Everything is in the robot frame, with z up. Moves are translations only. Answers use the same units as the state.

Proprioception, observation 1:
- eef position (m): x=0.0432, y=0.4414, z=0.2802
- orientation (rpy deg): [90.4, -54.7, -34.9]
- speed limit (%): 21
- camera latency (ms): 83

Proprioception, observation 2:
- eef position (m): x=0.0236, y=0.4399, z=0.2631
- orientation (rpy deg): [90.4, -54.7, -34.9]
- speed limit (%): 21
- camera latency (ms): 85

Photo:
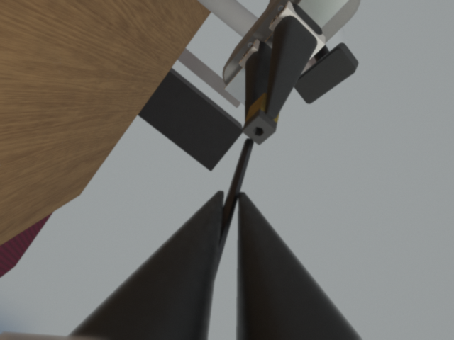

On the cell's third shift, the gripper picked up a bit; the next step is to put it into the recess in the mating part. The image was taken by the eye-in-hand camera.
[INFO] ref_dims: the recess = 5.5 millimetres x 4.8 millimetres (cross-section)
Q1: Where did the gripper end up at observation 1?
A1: x=0.0432, y=0.4414, z=0.2802
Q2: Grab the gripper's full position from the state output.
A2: x=0.0236, y=0.4399, z=0.2631
